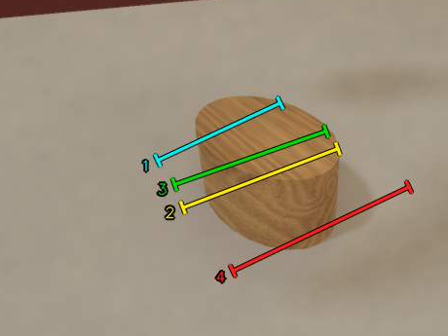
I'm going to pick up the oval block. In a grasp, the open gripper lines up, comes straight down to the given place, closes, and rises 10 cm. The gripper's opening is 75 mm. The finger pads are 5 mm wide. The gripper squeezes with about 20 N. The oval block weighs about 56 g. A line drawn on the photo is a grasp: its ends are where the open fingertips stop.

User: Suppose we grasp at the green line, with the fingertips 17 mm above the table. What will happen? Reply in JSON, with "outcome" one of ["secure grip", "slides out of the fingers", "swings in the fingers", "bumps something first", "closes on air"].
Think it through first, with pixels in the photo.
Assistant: Open fingertips: (174, 184) and (326, 131)
Way in: clear.
The fingers overlap it by 16 mm from their tips.
Width at the pads: 47 mm
Once gripped, the pads press on it about 5° from head-on.
Weight: about 56 g
Center of mass: (265, 164), 8 mm horizontally from the middle of where it's gripped
The pads can hold that.
Answer: {"outcome": "secure grip"}
